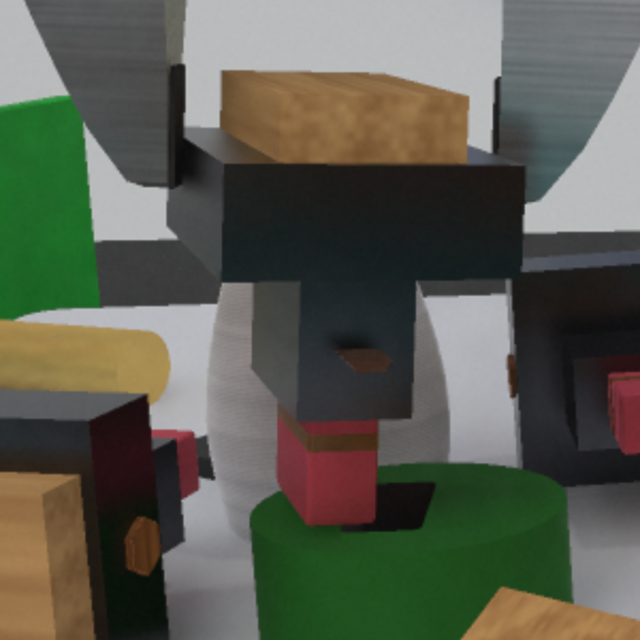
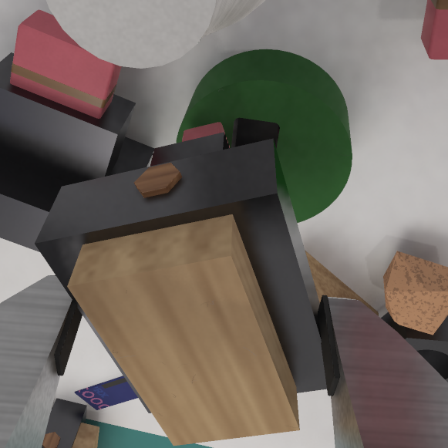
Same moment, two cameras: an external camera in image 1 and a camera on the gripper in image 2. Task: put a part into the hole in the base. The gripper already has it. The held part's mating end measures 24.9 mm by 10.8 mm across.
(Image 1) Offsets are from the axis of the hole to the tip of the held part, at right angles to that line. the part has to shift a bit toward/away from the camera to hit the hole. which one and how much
toward, 0.6 mm
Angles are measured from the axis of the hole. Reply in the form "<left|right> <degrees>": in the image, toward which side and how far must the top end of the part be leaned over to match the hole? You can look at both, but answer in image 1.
left 6.0
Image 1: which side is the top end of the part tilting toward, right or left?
right
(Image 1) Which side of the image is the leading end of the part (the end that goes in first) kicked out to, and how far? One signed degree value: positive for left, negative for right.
6.0°
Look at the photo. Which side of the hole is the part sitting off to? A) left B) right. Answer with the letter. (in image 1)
A
